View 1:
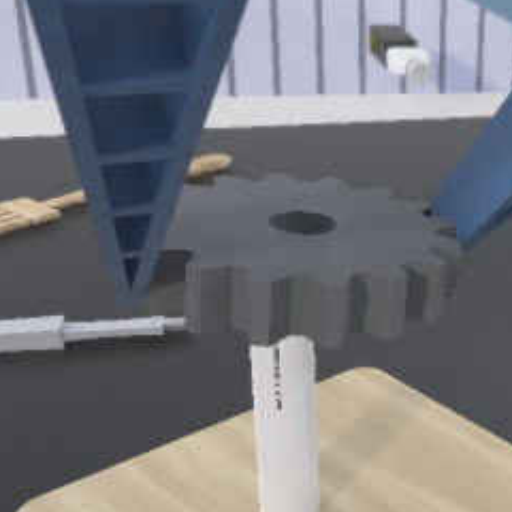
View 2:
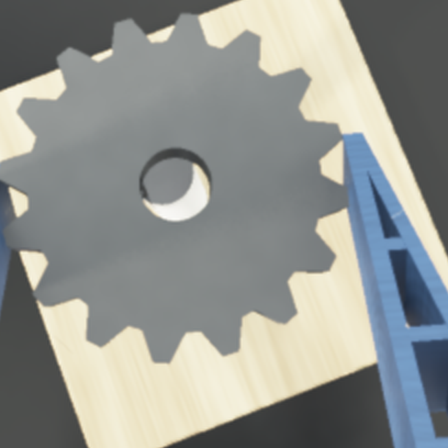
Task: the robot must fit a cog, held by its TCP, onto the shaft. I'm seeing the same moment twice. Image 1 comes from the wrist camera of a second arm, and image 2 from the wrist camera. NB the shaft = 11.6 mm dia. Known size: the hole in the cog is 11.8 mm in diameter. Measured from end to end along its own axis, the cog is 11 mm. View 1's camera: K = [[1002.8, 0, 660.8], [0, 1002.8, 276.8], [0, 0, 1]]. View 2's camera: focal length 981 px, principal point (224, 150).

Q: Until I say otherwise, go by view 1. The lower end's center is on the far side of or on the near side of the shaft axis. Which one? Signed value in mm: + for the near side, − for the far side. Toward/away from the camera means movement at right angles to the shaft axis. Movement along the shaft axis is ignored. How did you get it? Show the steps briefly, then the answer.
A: Lower end at (300, 279), shaft at (280, 299)
Gap along the axis ≈ 5.7 mm
Pushed straight on, it lands at (301, 306)
Its miss has a component of 7.6 px to the near side
Scale that way ≈ 2.32 px/mm
Offset = 7.6 / 2.32 = 3.3 mm
So: 3.3
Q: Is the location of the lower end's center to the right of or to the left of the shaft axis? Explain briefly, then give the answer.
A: Lower end at (300, 279), shaft at (280, 299)
Gap along the axis ≈ 5.7 mm
Pushed straight on, it lands at (301, 306)
Its miss has a component of 20.6 px right
Scale that way ≈ 5.61 px/mm
Offset = 20.6 / 5.61 = 3.7 mm
So: right
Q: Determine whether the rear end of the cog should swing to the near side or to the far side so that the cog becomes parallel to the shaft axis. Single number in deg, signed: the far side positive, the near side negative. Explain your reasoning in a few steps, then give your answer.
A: If it were straight, the cog would be seen about 65° from end-on
It's seen about 67° from end-on
Its rear end leans 67 - 65 = 2° to the far side, so its lower end points to the near side
So: -2
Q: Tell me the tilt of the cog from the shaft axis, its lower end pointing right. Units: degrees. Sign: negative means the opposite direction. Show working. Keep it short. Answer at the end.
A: Lower end at (300, 279)
10 mm back along its center line: (303, 229)
If it were straight, that would be at (298, 229)
The difference has a component of 4.7 px right
At about 5.8 px/mm, that's 4.7 / 5.8 = 0.8 mm
Its rear end leans asin(0.8 / 10) = 5° that way, so its lower end points left
So: -5
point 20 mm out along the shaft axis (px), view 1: (275, 201)
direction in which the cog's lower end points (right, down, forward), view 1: [-0.18, 0.92, 0.36]
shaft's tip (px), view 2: (162, 173)
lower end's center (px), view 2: (175, 191)
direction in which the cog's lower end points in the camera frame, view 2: [-0.06, 0.16, 0.99]
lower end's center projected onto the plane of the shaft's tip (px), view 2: (177, 195)
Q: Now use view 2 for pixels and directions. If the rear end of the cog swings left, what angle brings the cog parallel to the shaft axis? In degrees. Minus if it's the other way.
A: 5
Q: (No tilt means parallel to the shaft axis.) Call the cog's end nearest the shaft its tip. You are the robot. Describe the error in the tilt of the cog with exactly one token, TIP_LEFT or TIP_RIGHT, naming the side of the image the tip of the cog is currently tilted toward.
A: TIP_LEFT
